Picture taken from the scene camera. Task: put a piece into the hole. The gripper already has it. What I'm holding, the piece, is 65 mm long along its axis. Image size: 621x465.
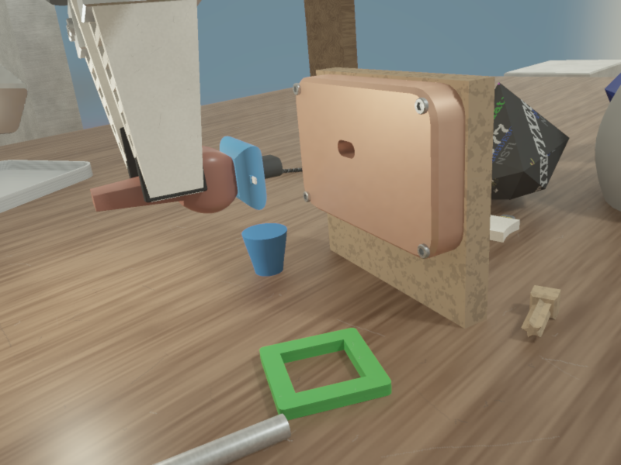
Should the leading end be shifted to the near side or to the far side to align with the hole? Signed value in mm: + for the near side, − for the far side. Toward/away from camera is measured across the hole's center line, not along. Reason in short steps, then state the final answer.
Leading end at x=276, y=164, hole at x=346, y=149
Gap along the axis ≈ 42.0 mm
Pushed straight in, it lands at x=369, y=144
Its miss has a component of 23.7 px to the near side
Scale that way ≈ 1.27 px/mm
Offset = 23.7 / 1.27 = 18.7 mm
Answer: -18.7

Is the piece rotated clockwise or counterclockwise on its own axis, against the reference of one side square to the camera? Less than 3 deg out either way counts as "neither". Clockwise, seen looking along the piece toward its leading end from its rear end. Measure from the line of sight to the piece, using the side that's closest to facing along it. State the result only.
Clockwise

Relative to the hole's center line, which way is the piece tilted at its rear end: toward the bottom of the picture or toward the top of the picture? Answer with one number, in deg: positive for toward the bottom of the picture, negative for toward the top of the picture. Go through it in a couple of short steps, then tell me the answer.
Leading end at x=276, y=164
50 mm back along its center line: x=139, y=191
If it were straight, that would be at x=141, y=193
The difference has a component of 3.0 px toward the top of the picture
At about 3.0 px/mm, that's 3.0 / 3.0 = 1.0 mm
Its rear end leans asin(1.0 / 50) = 1° that way, so its leading end points toward the bottom of the picture
Answer: -1

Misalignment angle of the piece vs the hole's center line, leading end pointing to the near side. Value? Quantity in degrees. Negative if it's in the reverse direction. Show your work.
If it were straight, the piece would be seen about 67° from end-on
It's seen about 70° from end-on
Its rear end leans 70 - 67 = 3° to the far side, so its leading end points to the near side
Answer: 3

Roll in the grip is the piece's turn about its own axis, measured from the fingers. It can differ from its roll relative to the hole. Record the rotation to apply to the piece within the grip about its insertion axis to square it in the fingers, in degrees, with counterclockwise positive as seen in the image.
+11°
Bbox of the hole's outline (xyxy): [337, 139, 354, 158]
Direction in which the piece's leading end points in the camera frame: [0.90, -0.22, 0.37]
